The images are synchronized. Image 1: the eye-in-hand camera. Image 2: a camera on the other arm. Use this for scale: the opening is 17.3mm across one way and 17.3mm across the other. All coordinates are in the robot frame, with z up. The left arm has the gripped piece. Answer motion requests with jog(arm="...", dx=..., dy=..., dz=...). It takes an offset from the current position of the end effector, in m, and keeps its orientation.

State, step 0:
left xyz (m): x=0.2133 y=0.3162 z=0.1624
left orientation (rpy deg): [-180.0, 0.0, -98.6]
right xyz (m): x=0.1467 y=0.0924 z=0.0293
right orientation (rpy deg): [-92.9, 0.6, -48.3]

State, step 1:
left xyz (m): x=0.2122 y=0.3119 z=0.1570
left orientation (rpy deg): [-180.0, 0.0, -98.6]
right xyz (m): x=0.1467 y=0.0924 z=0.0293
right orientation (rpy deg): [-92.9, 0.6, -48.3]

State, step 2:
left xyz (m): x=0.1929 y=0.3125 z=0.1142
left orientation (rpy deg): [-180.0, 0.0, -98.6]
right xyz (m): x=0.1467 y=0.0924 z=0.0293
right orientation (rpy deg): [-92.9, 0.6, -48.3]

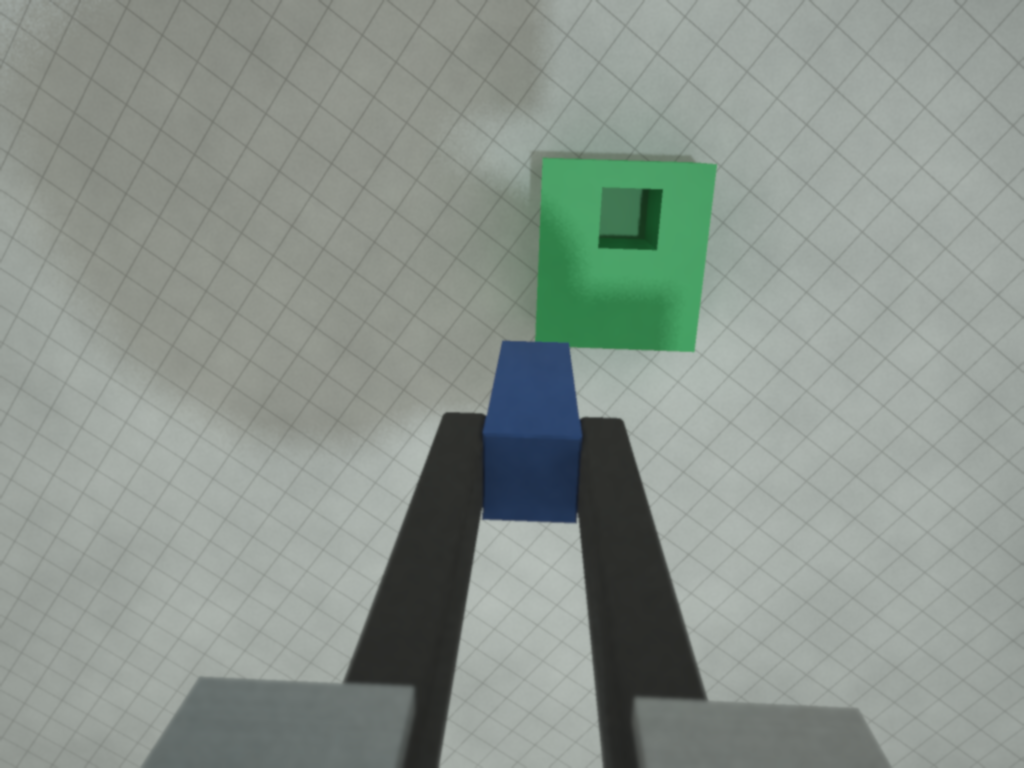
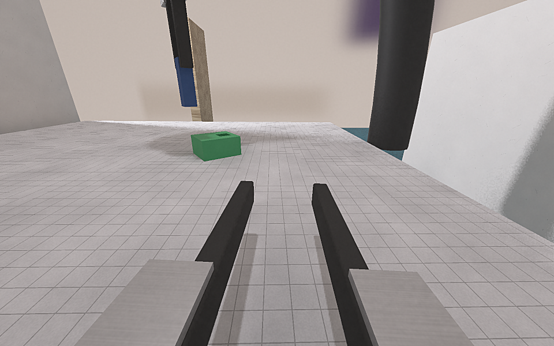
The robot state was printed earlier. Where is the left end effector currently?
x=0.1929 y=0.3125 z=0.1142
